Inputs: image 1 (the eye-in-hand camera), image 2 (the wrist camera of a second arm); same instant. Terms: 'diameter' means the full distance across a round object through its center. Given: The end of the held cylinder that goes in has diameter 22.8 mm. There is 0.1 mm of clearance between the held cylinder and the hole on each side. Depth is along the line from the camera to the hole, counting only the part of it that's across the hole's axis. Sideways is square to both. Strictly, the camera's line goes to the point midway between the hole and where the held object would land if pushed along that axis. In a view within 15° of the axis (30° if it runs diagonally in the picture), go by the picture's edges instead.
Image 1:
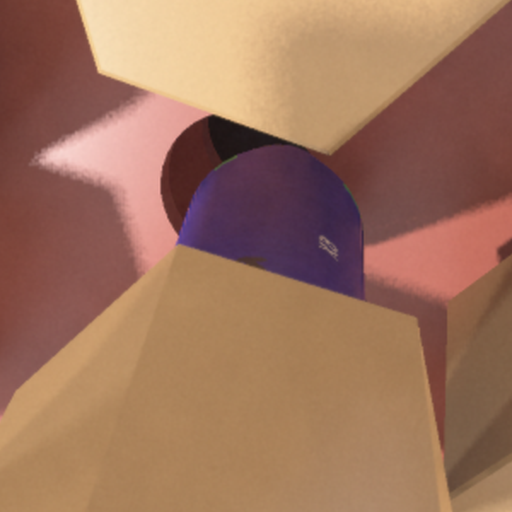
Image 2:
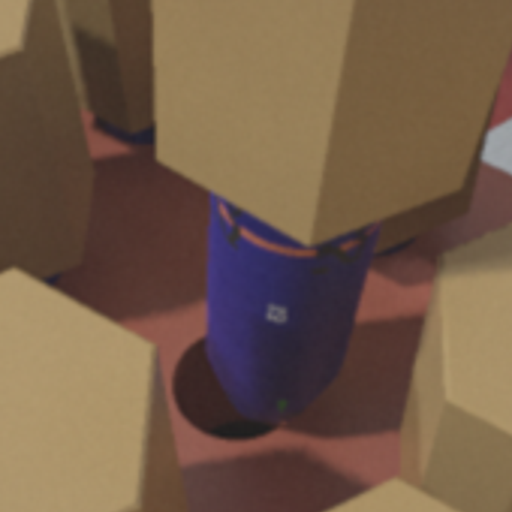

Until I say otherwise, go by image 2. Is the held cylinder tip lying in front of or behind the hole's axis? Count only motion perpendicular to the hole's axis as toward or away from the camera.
In front
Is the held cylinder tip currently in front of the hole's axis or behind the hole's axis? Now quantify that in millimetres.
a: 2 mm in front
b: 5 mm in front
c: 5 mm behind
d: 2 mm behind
a
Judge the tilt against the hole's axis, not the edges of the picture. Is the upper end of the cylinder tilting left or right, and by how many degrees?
Right, 5 degrees
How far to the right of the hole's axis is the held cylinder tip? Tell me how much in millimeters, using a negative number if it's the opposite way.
6
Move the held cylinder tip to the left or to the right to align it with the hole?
Left
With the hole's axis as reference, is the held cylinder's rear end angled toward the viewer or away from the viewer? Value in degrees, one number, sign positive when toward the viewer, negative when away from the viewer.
1
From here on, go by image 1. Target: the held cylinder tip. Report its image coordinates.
(279, 200)
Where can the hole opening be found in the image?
(241, 193)
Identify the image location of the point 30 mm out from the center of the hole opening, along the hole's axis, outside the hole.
(198, 278)
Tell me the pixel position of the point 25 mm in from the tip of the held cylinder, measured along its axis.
(268, 271)
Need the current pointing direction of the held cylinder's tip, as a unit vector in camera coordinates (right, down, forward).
[0.02, -0.54, 0.84]
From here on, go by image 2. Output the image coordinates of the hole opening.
(237, 382)
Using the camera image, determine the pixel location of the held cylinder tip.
(270, 383)
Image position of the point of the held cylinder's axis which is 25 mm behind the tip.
(282, 302)
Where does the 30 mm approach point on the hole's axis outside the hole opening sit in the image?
(230, 281)
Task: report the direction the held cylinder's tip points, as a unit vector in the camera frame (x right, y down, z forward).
[-0.13, 0.43, 0.89]
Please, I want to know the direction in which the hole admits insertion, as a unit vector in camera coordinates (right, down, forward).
[-0.04, 0.45, 0.89]
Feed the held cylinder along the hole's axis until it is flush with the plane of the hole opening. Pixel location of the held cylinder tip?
(270, 389)
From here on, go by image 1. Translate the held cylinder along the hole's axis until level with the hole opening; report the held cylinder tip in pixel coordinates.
(282, 195)
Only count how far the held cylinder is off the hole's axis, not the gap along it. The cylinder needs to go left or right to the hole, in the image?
Left
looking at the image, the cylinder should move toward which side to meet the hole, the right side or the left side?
the left side
